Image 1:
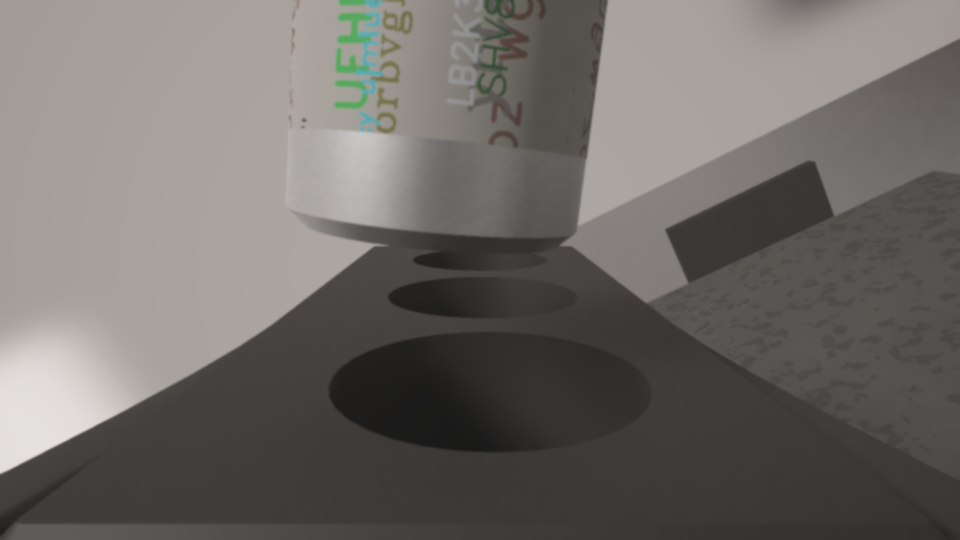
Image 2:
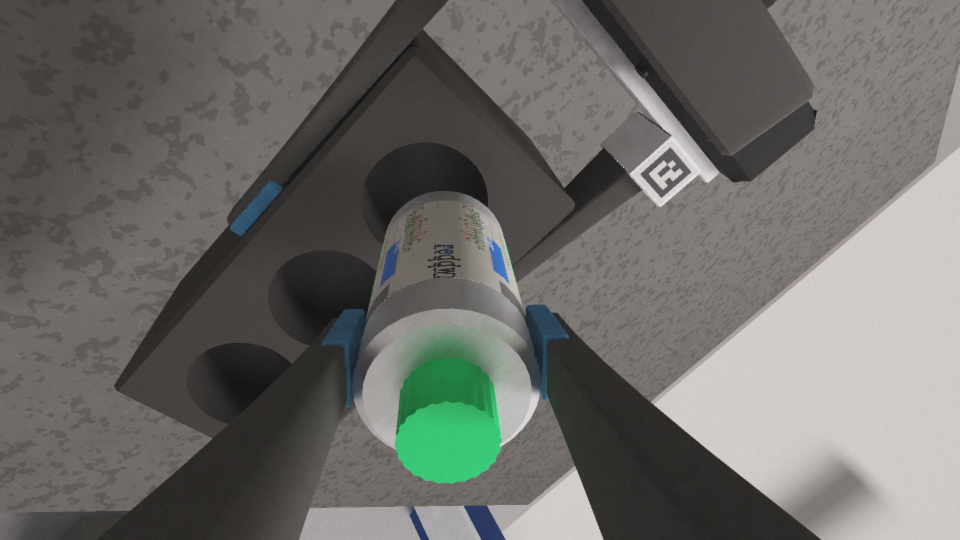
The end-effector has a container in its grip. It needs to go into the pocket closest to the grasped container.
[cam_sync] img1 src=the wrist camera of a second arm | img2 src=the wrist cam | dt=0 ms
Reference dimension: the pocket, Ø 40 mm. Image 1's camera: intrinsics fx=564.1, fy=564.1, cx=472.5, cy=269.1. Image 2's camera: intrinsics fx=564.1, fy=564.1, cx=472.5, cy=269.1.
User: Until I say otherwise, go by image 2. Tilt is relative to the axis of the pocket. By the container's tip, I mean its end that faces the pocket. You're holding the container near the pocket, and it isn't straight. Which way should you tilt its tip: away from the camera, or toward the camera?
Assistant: toward

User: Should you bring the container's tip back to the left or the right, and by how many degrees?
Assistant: The left, 3°

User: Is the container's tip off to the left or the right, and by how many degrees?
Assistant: The right, 3°

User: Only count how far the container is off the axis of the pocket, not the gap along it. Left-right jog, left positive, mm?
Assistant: 4.0 mm

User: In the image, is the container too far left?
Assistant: No

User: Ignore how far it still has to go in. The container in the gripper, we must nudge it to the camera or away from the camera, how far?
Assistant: To the camera, 5.8 mm.

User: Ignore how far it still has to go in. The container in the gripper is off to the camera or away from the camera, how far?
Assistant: Away from the camera, 5.8 mm.

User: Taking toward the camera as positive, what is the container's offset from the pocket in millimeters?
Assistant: -5.8 mm
